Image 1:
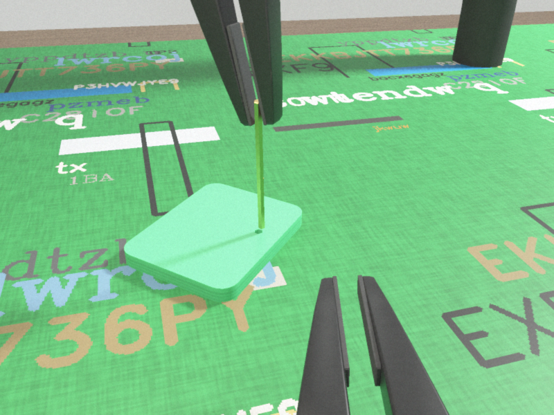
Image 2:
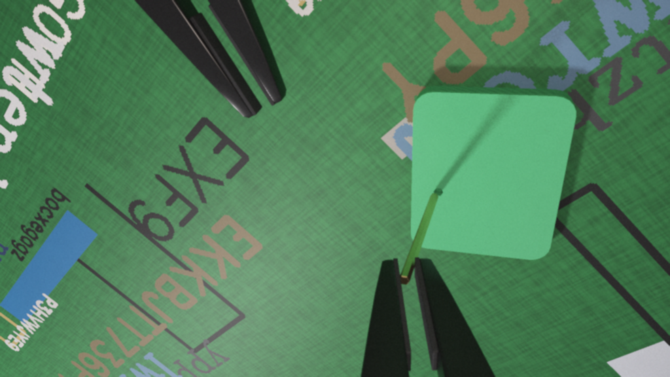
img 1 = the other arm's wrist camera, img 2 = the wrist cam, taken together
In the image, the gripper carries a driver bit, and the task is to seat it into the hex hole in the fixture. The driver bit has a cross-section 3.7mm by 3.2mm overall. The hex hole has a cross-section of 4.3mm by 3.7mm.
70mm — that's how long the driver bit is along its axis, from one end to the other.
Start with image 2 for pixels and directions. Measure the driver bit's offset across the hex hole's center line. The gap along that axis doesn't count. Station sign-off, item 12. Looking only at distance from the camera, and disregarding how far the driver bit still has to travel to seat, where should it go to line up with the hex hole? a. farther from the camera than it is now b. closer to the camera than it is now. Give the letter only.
b
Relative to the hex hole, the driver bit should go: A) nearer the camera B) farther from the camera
A
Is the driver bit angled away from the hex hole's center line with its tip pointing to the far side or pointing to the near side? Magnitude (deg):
8° to the far side
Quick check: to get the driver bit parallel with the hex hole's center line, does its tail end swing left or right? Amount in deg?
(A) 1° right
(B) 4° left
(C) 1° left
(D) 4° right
D
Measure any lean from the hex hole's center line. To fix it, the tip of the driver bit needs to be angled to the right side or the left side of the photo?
It needs to be angled to the left side.
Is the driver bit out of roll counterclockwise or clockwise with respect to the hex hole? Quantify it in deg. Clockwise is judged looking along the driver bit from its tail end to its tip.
Can't tell exactly from this view: somewhere between 8° clockwise and 26° counterclockwise. A closer look or another angle would help.
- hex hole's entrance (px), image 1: (258, 231)
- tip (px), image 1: (261, 227)
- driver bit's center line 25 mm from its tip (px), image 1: (260, 187)
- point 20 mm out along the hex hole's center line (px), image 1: (258, 197)
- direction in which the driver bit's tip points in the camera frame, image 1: [0.00, 0.76, 0.65]
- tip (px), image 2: (434, 196)
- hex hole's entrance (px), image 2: (438, 192)
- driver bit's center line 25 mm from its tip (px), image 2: (425, 220)
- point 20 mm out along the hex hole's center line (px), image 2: (434, 216)
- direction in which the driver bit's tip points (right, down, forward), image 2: [0.31, -0.38, 0.87]
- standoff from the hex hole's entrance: 2.7 mm
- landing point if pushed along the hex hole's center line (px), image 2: (435, 193)
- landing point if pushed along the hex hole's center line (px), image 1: (261, 231)
